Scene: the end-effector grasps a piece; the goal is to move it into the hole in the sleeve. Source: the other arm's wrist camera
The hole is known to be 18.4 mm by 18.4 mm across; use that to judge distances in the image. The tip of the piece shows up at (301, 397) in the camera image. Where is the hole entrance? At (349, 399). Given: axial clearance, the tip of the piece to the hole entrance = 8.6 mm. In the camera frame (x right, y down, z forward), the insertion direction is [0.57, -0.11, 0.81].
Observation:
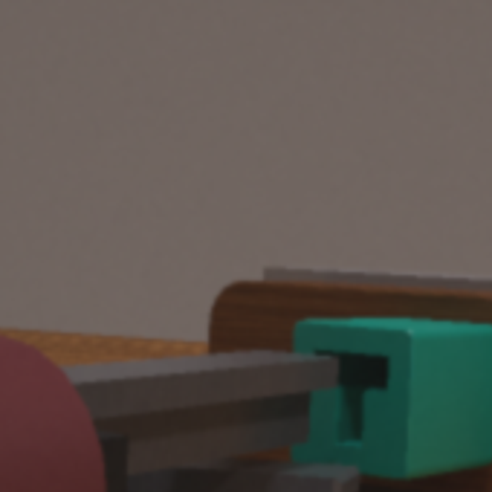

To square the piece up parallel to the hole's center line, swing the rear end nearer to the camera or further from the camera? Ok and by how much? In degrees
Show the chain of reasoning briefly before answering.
If it were straight, the piece would be seen about 38° from end-on
It's seen about 31° from end-on
Its rear end leans 38 - 31 = 7° nearer to the camera, so its tip points further from the camera
Answer: 7 degrees further

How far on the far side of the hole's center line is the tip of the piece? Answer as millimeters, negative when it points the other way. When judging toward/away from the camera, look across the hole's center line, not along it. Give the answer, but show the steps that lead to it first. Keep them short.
Tip at (301, 397), hole at (349, 399)
Gap along the axis ≈ 8.6 mm
Pushed straight in, it lands at (328, 394)
Its miss has a component of 20.8 px further from the camera
Scale that way ≈ 4.04 px/mm
Offset = 20.8 / 4.04 = 5.1 mm
Answer: 5.1

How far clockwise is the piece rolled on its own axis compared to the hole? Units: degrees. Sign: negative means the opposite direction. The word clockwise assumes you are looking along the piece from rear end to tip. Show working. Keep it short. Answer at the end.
Across its tip, its midline runs from (299, 434) to (303, 359)
Matched to the hole, that would run from (300, 434) to (302, 359)
So it's rolled about 1° clockwise
Answer: 1

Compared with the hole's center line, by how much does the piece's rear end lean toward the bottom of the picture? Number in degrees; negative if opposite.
1
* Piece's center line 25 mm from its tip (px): (231, 406)
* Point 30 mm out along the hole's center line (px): (252, 408)
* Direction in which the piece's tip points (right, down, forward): [0.46, -0.13, 0.88]
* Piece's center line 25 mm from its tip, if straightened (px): (216, 404)
